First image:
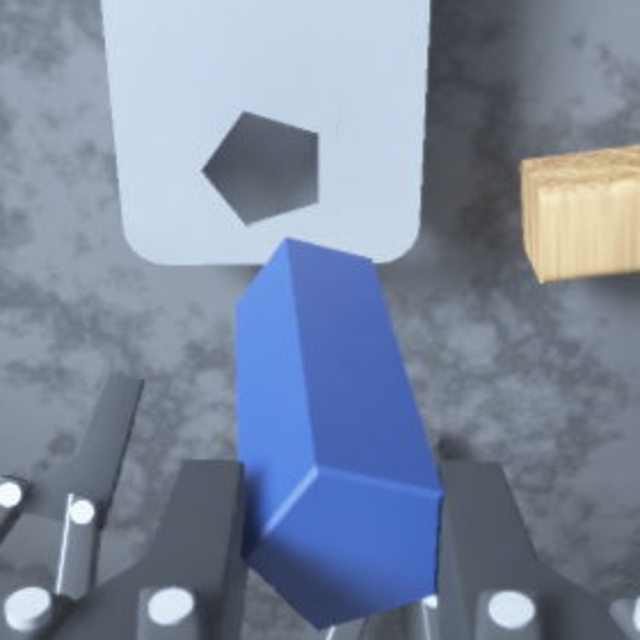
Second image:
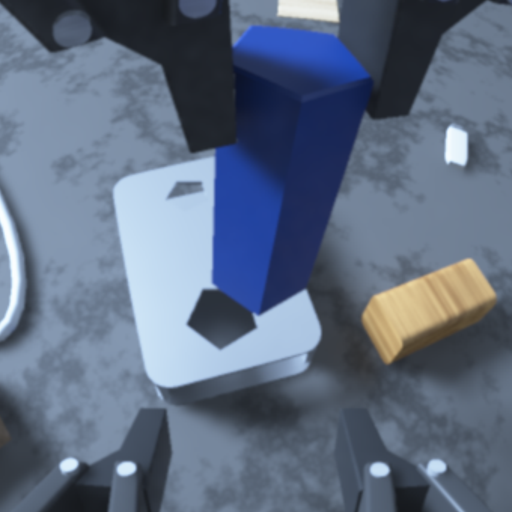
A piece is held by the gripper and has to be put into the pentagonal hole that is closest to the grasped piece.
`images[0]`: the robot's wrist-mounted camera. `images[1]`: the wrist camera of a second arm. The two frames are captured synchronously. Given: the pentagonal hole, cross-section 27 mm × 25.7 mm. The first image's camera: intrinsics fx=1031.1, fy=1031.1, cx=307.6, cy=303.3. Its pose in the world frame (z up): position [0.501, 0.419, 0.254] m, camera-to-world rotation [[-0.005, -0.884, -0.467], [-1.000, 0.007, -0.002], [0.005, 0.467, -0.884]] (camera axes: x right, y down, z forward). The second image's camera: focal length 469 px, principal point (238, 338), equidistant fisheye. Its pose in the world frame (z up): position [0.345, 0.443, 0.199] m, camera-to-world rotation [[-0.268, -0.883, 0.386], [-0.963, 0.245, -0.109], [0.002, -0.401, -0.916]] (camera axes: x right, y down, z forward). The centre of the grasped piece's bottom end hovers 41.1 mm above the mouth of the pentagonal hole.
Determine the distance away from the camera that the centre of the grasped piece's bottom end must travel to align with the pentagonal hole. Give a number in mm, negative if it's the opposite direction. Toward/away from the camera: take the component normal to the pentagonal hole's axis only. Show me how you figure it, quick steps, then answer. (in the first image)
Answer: The first image: tip at (310, 300), pentagonal hole at (265, 170)
The second image: tip at (258, 275), pentagonal hole at (222, 315)
Let g be the gap along the axis, d the offset away from the first image's camera, and s the offset to the right in the first image
s ≈ 9.9 mm
In the first image it looks 23.1 mm out along the axis: 0.35 g + 0.93 d - 0.06 s = 23.1
In the second image it looks 11.0 mm out along the axis: 0.45 g - 0.88 d + 0.13 s = 11.0
Solving: g = 41.1 mm, d = 10.0 mm
=> -10.0
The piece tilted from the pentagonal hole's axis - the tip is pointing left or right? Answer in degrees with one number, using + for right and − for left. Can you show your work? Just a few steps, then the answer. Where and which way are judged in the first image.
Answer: Tip at (310, 300)
50 mm back along its center line: (335, 455)
If it were straight, that would be at (312, 460)
The difference has a component of 22.6 px right
At about 6.94 px/mm, that's 22.6 / 6.94 = 3.3 mm
Its back end leans asin(3.3 / 50) = 4° that way, so its tip points left
=> -4
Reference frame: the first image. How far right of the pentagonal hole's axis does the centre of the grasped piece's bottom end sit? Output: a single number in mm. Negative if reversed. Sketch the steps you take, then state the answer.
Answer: Tip at (310, 300), pentagonal hole at (265, 170)
Gap along the axis ≈ 41.1 mm
Pushed straight in, it lands at (309, 214)
Its miss has a component of 44.9 px right
Scale that way ≈ 4.55 px/mm
Offset = 44.9 / 4.55 = 9.9 mm
=> +9.9
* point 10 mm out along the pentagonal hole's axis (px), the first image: (264, 187)
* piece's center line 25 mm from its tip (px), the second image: (268, 219)
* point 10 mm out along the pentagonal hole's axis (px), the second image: (221, 302)
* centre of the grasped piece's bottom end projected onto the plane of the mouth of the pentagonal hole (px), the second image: (254, 333)
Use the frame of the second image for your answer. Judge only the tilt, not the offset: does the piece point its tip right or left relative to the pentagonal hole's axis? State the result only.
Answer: left
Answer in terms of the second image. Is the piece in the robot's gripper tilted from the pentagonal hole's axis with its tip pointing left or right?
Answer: left
